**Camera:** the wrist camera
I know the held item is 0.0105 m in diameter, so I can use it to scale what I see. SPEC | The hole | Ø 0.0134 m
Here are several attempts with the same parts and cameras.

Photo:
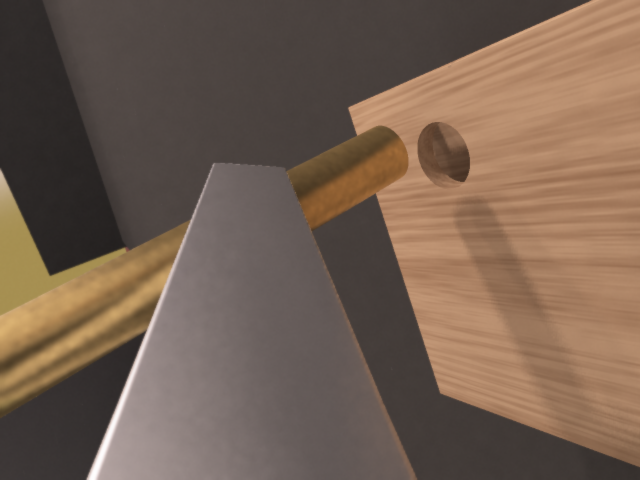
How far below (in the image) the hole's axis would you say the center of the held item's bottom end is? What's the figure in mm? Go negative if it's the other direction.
-4.4
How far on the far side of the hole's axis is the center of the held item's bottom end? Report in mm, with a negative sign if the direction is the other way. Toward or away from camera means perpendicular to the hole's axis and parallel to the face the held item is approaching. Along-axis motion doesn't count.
0.6
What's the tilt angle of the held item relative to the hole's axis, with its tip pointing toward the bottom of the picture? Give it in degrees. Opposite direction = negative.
-6
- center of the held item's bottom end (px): (386, 153)
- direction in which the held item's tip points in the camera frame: [0.74, -0.46, 0.48]

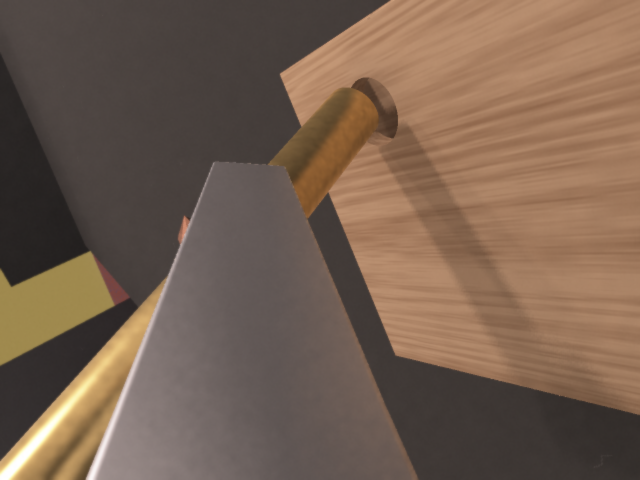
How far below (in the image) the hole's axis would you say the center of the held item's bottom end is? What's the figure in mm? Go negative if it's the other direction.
-1.4
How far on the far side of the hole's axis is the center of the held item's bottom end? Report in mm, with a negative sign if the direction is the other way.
-1.2
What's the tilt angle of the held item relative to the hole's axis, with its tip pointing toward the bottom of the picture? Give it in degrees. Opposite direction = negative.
-19
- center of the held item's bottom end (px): (353, 112)
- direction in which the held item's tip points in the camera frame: [0.50, -0.70, 0.51]

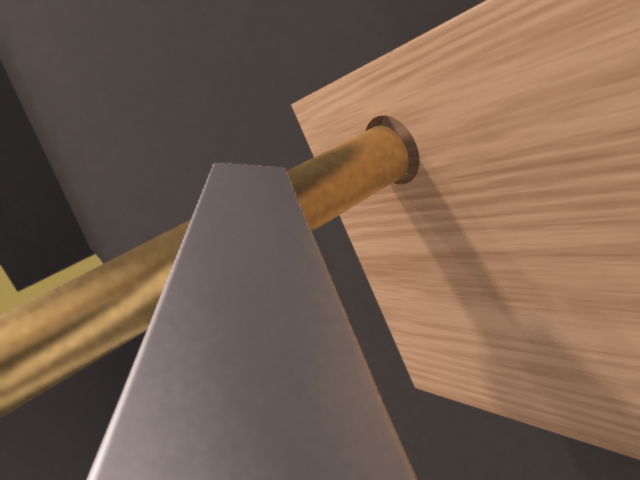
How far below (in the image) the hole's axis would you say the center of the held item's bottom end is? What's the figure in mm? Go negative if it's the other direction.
0.0
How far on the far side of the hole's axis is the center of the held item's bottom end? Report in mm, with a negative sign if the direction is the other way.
0.0
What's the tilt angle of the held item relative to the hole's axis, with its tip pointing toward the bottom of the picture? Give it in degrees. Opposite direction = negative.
0
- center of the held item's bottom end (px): (386, 153)
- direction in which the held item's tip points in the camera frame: [0.74, -0.46, 0.48]
